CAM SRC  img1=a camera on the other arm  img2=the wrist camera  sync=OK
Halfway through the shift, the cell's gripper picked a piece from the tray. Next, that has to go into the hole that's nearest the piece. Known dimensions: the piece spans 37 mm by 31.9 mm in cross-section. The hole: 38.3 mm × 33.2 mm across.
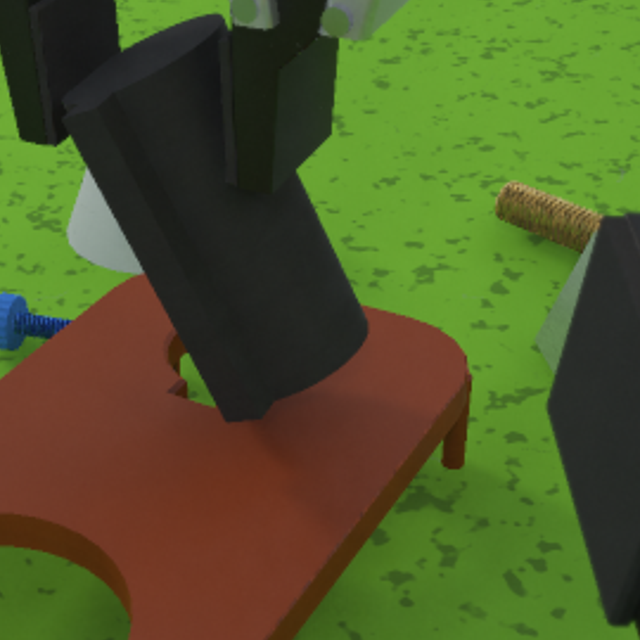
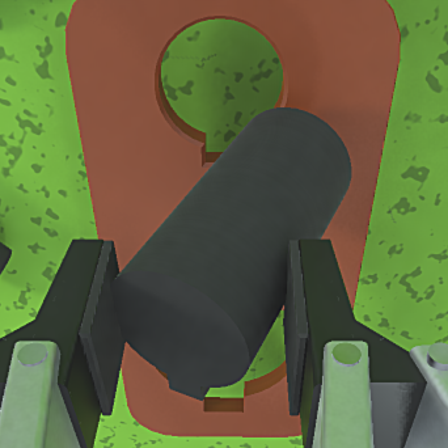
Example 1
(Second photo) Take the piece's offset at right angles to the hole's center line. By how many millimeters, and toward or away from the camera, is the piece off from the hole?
16.8 mm away from the camera.
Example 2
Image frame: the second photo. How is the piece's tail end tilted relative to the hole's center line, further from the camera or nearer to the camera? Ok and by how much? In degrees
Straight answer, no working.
further, 5°
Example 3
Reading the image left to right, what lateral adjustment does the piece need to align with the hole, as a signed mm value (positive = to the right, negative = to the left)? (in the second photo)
-17.9 mm
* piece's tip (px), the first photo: (292, 355)
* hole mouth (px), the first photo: (245, 346)
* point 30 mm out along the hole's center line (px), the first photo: (243, 220)
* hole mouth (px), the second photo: (221, 88)
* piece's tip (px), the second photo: (293, 164)
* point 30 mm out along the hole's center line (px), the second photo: (217, 137)
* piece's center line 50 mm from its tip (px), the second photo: (208, 286)
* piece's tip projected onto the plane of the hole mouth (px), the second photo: (290, 144)
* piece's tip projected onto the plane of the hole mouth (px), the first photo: (292, 407)
